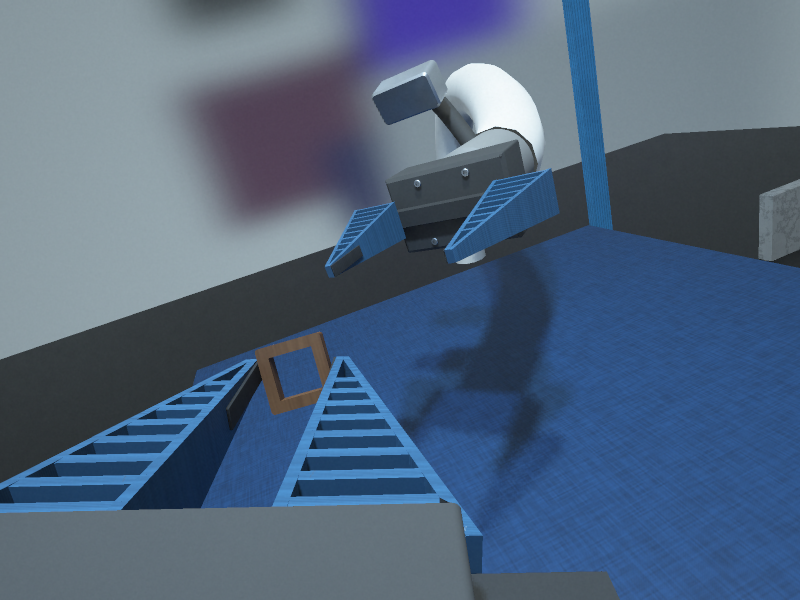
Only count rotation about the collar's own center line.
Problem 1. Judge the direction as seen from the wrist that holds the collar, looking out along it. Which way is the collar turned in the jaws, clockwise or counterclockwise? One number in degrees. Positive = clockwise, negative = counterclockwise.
-14
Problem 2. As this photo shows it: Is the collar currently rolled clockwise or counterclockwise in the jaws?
Counterclockwise
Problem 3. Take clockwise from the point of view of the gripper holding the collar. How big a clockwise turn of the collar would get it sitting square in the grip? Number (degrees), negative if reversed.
14
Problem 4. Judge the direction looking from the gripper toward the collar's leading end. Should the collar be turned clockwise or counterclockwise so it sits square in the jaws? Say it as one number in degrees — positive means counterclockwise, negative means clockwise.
-14
